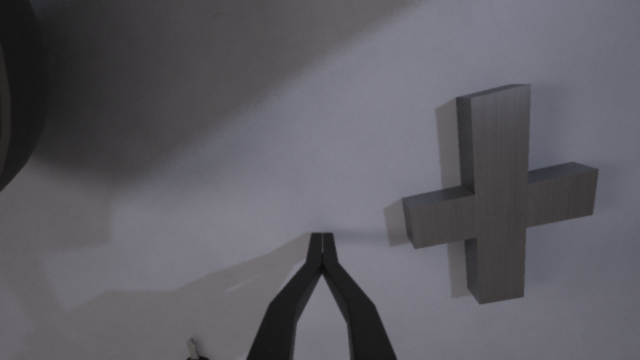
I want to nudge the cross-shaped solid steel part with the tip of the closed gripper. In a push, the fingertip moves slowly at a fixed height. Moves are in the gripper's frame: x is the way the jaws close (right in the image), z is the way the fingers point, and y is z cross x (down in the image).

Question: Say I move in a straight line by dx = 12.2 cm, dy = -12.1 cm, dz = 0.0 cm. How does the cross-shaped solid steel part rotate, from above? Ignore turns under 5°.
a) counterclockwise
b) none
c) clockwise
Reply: c

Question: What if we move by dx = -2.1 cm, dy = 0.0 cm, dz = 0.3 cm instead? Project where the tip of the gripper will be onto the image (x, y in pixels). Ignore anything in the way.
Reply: (291, 235)

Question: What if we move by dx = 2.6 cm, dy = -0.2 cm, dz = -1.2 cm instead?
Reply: (363, 247)

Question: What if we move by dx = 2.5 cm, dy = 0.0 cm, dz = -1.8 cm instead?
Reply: (363, 255)

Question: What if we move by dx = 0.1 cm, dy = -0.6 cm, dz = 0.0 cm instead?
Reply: (323, 231)

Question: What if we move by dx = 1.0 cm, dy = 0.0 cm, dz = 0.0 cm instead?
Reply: (337, 239)
